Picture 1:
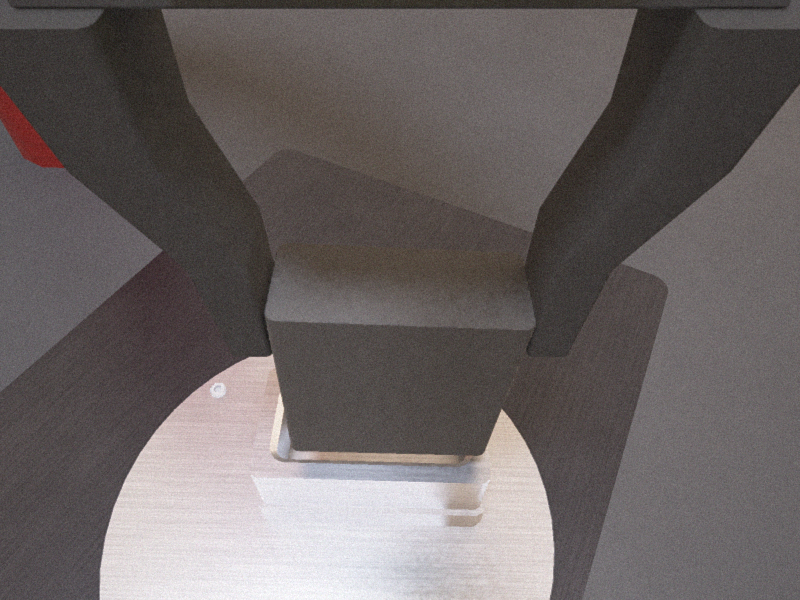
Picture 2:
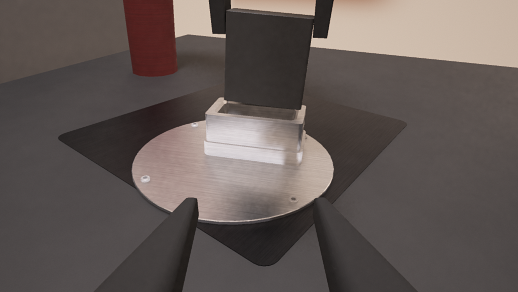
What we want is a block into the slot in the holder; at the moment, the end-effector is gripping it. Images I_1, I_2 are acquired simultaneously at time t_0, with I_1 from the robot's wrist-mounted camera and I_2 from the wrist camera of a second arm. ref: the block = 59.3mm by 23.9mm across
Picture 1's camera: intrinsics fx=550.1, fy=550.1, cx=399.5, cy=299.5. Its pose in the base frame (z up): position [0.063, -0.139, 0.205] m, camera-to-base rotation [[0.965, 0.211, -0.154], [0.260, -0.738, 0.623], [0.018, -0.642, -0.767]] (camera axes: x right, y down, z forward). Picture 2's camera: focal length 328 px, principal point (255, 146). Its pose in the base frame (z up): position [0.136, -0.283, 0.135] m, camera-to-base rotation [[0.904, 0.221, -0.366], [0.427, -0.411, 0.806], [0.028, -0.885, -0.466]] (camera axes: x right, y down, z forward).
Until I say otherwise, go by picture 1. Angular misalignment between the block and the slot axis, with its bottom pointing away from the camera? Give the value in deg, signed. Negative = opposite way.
0
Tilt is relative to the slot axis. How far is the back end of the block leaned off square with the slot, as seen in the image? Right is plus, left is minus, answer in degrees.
2°
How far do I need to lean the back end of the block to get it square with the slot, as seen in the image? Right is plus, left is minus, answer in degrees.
-2°
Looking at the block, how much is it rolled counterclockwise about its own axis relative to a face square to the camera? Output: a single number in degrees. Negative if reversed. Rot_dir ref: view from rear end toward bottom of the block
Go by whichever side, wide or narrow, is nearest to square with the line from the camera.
+4
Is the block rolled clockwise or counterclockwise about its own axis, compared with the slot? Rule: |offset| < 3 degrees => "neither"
neither
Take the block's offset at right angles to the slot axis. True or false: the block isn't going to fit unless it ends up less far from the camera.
False
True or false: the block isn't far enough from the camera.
True
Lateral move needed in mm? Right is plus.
-5 mm
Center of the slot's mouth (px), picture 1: (372, 421)
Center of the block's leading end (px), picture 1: (389, 418)
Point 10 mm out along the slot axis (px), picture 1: (372, 406)
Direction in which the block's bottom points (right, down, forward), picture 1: [-0.06, 0.65, 0.76]
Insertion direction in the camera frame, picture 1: [-0.02, 0.64, 0.77]
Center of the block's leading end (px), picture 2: (263, 100)
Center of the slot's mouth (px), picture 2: (257, 109)
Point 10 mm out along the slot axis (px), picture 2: (257, 97)
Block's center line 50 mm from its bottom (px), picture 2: (269, 33)
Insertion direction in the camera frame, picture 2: [-0.03, 0.88, 0.47]
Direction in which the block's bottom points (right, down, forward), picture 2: [-0.07, 0.88, 0.46]
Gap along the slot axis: 10 mm
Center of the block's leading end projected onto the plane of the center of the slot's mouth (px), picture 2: (263, 111)
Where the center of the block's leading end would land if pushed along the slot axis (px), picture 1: (389, 432)
